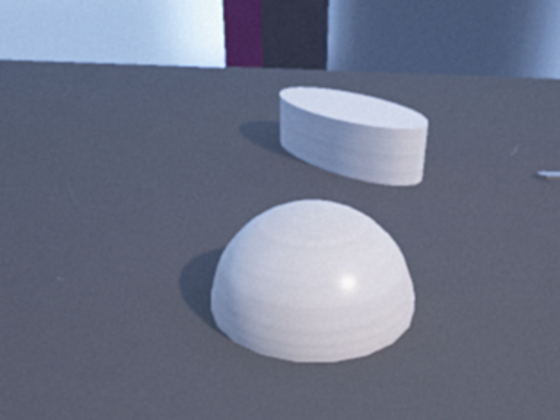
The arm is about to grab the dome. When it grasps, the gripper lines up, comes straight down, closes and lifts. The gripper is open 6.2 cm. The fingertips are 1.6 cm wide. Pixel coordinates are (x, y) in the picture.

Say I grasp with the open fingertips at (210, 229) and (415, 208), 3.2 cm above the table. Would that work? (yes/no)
no
